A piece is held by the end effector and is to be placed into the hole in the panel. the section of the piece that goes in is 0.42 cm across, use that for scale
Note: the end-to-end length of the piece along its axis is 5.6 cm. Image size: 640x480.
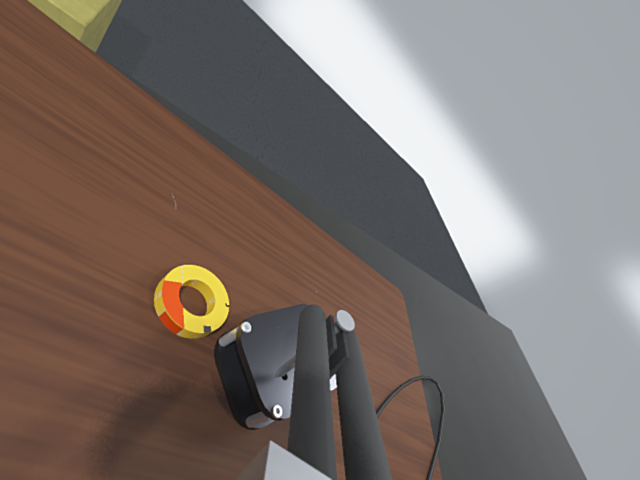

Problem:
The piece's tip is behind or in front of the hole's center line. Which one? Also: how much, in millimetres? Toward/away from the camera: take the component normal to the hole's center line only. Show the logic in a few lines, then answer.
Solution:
Tip at (274, 377), hole at (284, 376)
Gap along the axis ≈ 0.2 mm
Pushed straight in, it lands at (274, 377)
Its miss has a component of 10.3 px toward the viewer
Scale that way ≈ 1.46 px/mm
Offset = 10.3 / 1.46 = 7.1 mm
Answer: in front, 7.1 mm
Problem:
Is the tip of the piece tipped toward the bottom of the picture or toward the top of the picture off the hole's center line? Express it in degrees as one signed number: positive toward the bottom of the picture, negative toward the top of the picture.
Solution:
8
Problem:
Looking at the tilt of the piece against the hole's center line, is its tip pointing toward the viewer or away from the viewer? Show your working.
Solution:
If it were straight, the piece would be seen about 44° from end-on
It's seen about 39° from end-on
Its back end leans 44 - 39 = 5° toward the viewer, so its tip points away from the viewer
Answer: away
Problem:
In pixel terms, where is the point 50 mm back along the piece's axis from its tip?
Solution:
(336, 327)
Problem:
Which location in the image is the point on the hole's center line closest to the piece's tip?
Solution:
(284, 375)
